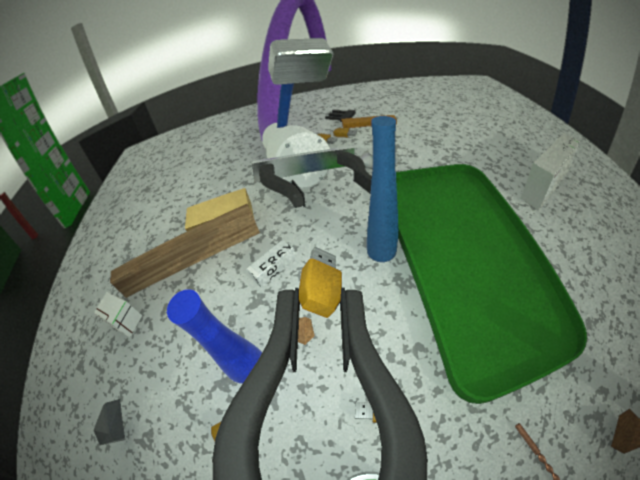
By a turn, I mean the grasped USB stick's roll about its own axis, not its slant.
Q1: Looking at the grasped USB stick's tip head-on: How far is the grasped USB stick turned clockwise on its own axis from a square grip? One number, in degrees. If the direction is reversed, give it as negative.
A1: -28.3

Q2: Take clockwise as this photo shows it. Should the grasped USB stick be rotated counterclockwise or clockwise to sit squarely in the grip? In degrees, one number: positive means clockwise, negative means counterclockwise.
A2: -28.3

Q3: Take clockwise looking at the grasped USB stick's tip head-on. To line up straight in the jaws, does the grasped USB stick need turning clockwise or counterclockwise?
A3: clockwise

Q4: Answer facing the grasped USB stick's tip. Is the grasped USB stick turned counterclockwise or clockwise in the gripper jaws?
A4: counterclockwise
